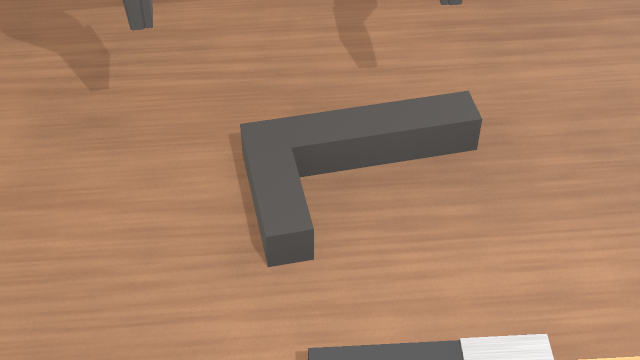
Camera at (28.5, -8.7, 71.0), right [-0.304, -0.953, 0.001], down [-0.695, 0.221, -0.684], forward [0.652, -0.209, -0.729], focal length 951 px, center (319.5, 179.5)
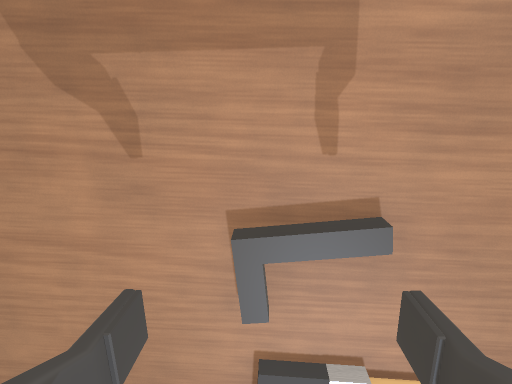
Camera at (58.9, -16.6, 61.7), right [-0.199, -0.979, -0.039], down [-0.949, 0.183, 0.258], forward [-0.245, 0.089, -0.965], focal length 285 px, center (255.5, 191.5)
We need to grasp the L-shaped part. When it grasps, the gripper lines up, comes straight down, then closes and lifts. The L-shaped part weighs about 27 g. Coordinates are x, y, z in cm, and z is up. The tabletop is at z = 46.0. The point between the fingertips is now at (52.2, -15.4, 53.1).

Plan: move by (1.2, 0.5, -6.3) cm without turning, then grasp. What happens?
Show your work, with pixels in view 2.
Open fingertips: (177, 222) and (336, 221)
Their height above the table: 0.8 cm
Way in: a finger hits the L-shaped part at (340, 231).
Answer: A finger hits the L-shaped part on the way in.
